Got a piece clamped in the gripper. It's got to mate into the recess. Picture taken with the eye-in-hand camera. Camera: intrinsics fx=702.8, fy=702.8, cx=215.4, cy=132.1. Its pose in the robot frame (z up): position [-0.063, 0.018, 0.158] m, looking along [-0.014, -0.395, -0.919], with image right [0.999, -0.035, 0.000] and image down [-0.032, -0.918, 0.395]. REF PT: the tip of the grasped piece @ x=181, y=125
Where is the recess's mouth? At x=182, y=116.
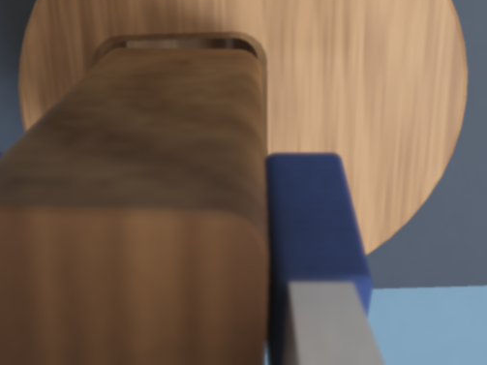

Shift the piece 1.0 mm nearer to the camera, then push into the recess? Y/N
No. That move goes the wrong way. Tilt the piece's rear end 4 deg to the right and 5 deg further from the camera, pivoting on its leading end. Move the piece 1.0 mm further from the camera. Then push it straight in.

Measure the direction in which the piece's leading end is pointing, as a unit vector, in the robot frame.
[0.05, -0.10, -0.99]

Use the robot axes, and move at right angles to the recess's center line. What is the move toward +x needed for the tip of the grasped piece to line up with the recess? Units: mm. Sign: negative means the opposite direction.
-0.2

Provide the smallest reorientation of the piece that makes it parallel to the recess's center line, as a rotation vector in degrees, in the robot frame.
[6, 3, 0]
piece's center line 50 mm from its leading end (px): x=132, y=267
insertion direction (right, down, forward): [0.00, -0.39, 0.92]
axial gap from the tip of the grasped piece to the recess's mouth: 6.7 mm
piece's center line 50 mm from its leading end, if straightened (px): x=160, y=310
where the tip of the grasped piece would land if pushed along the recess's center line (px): x=183, y=111
